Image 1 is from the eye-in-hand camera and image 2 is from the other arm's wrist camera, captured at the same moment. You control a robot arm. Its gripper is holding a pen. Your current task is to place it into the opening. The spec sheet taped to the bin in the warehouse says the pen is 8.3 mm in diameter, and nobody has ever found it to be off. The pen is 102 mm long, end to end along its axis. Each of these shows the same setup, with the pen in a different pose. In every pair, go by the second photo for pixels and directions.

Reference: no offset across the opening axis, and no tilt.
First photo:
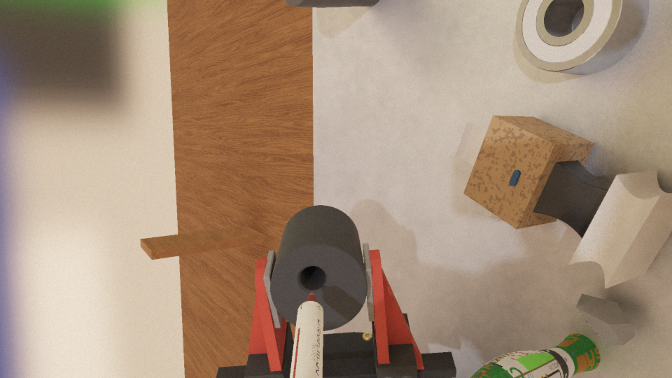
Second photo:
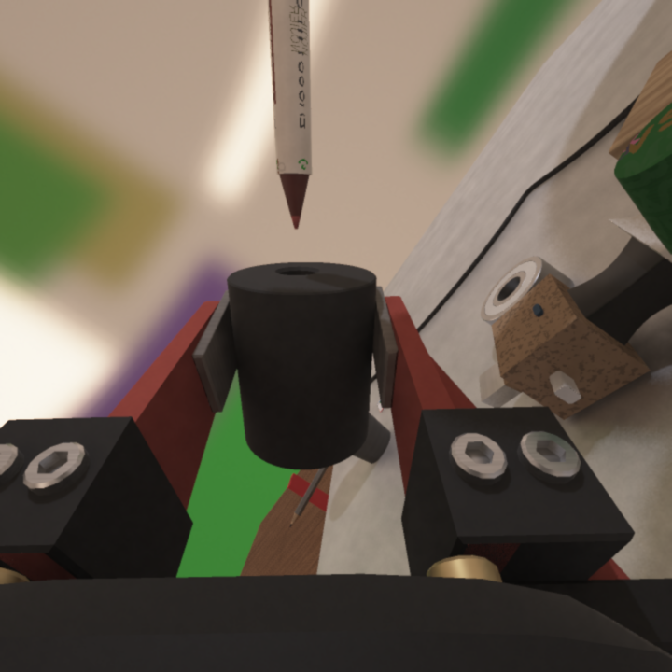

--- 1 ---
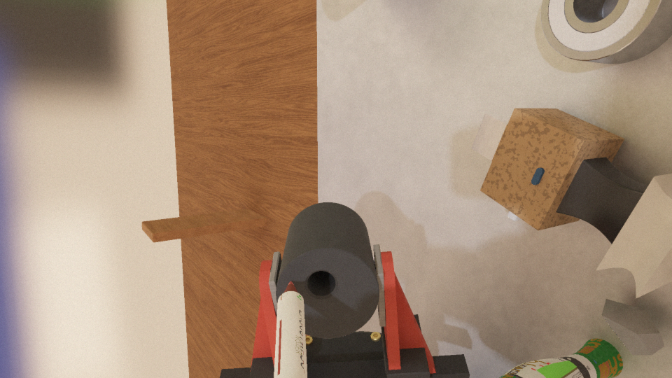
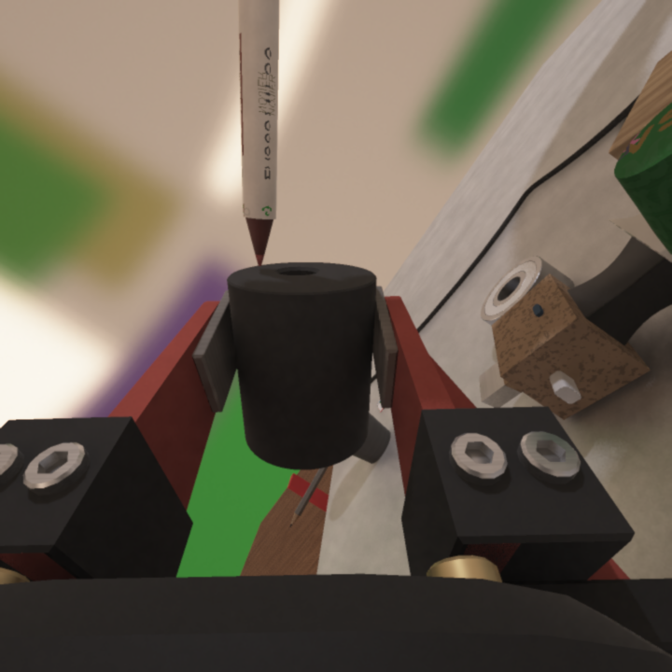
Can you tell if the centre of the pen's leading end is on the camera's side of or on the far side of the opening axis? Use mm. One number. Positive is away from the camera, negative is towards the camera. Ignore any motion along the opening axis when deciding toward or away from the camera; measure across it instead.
4
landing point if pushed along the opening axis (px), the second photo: (260, 268)
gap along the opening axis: 1 mm

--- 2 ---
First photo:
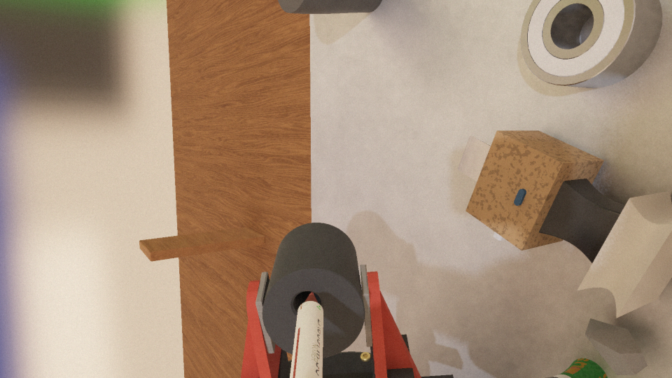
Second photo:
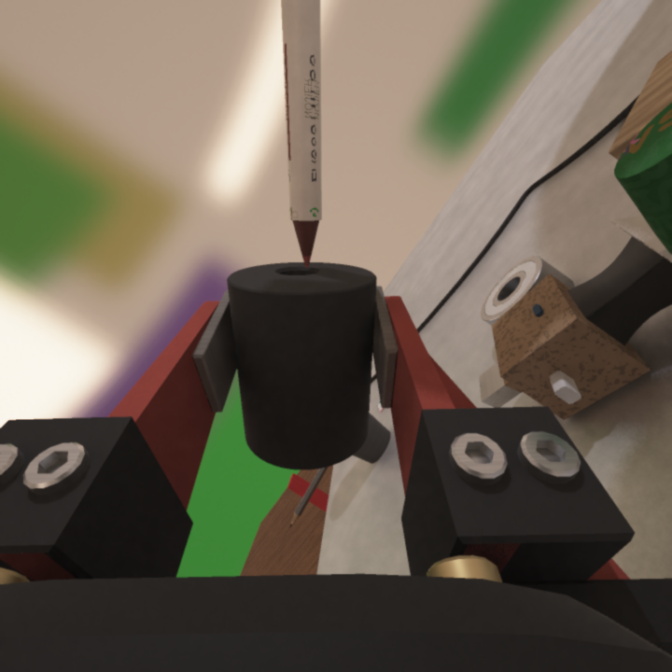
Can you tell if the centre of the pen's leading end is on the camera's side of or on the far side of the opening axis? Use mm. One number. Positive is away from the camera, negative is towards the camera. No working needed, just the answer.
4
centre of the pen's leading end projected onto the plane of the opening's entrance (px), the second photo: (307, 267)
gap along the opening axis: 0 mm
